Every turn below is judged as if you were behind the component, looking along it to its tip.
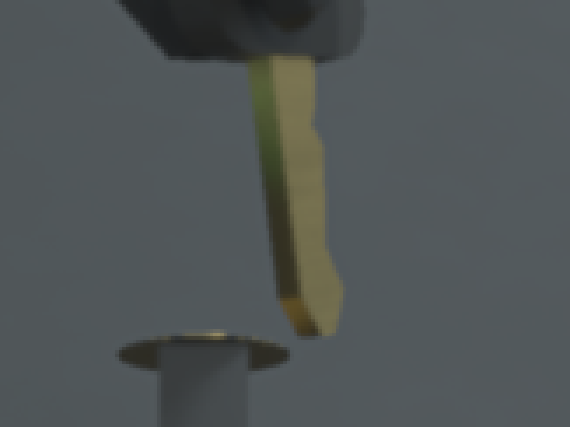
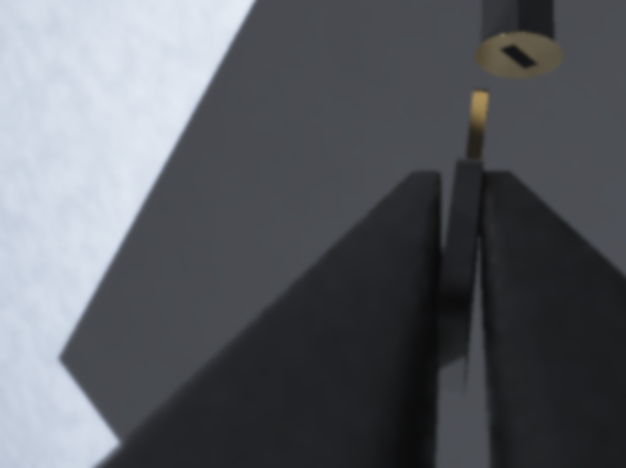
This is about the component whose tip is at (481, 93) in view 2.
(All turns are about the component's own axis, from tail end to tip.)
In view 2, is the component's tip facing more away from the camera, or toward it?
Away

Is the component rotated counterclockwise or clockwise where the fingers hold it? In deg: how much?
Clockwise, 1°
